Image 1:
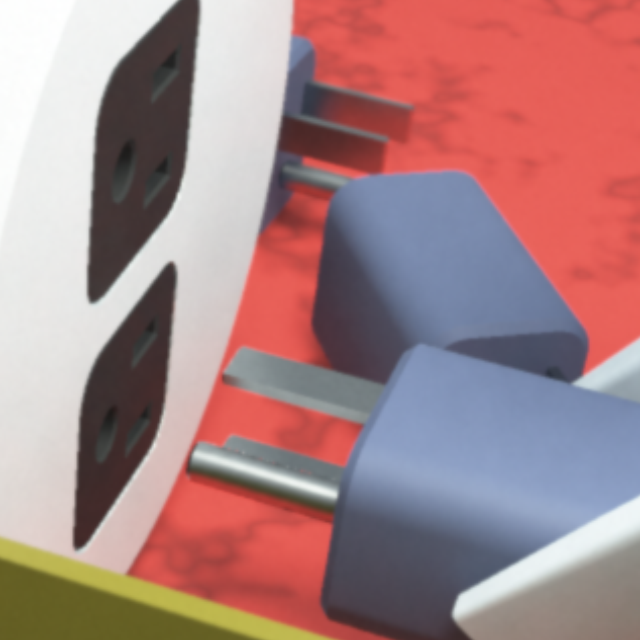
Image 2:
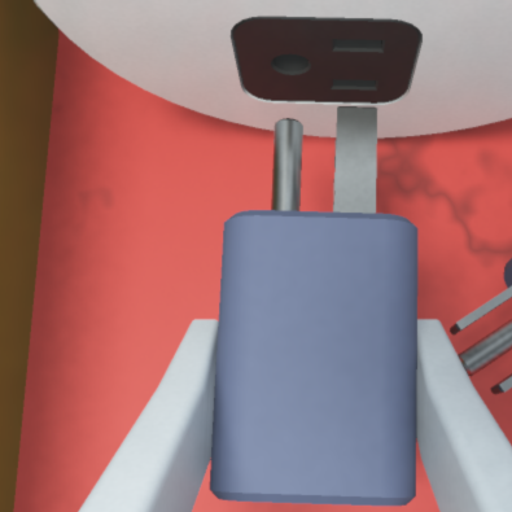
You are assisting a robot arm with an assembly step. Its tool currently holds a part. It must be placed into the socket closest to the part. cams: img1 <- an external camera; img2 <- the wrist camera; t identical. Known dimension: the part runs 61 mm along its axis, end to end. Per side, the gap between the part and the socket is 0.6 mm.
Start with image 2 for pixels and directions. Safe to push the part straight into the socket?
Yes. It's lined up and straight, so slide it straight in.
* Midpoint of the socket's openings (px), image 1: (126, 407)
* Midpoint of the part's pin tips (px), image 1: (209, 432)
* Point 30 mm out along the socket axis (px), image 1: (373, 477)
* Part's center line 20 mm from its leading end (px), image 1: (376, 480)
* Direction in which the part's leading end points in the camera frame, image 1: [-0.92, -0.28, 0.28]
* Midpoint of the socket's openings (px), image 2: (325, 65)
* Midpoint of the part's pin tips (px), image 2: (324, 124)
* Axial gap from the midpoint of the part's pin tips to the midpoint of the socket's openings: 10.4 mm
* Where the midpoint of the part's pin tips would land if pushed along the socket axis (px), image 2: (325, 66)
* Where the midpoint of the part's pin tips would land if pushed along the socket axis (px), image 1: (126, 408)
